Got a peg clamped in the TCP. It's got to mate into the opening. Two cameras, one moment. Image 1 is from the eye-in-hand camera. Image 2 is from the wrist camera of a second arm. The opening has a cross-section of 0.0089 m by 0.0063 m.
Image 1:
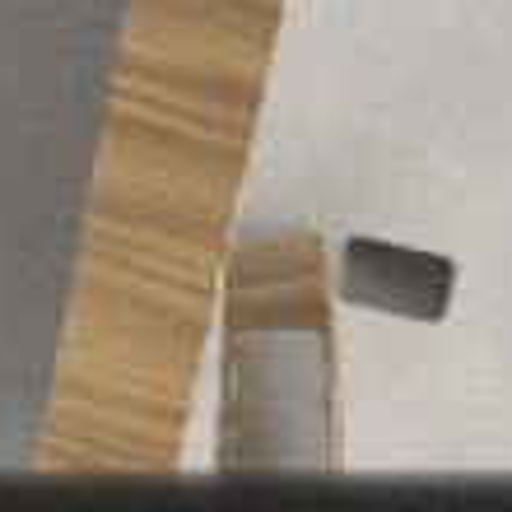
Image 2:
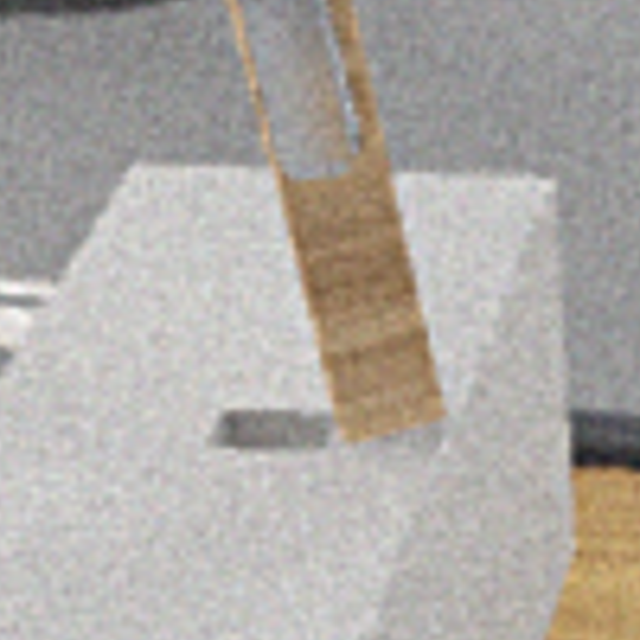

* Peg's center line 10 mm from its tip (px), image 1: (280, 324)
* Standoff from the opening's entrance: 1.7 mm
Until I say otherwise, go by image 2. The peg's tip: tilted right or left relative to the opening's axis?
Right
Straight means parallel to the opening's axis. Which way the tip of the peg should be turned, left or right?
It should be turned to the left.
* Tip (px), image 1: (280, 268)
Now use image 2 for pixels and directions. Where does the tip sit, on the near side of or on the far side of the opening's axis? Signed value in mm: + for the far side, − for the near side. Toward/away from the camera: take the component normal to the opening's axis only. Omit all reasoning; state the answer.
-1.9
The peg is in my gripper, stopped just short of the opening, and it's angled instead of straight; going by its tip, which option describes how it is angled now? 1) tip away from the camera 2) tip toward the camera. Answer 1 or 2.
1
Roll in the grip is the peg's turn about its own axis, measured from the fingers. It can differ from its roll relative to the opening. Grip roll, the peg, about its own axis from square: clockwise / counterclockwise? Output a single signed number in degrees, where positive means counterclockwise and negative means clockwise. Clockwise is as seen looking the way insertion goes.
11
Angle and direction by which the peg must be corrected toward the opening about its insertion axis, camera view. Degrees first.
23° clockwise
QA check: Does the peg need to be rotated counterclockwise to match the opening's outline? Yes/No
No
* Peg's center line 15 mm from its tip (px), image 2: (348, 244)
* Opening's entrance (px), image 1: (395, 279)
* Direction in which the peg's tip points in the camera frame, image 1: [0.00, -0.32, 0.95]
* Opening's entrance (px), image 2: (272, 430)
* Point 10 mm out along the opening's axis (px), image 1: (384, 354)
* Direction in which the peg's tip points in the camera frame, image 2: [0.12, 0.75, 0.65]
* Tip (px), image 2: (389, 412)
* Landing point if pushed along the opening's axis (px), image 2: (391, 433)
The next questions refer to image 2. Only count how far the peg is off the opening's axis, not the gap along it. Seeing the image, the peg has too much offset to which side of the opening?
The right
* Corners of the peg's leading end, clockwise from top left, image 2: (330, 407), (432, 378), (448, 417), (345, 447)
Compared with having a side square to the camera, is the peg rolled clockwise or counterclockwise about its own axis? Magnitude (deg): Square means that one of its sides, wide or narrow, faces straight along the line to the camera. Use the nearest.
Hard to tell from this view: probably between 10° clockwise and 18° counterclockwise. I'd look again from closer, or from another side.
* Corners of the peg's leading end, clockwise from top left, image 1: (223, 246), (324, 228), (336, 290), (237, 307)
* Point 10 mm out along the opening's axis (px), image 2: (260, 307)
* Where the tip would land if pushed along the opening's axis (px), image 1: (283, 256)
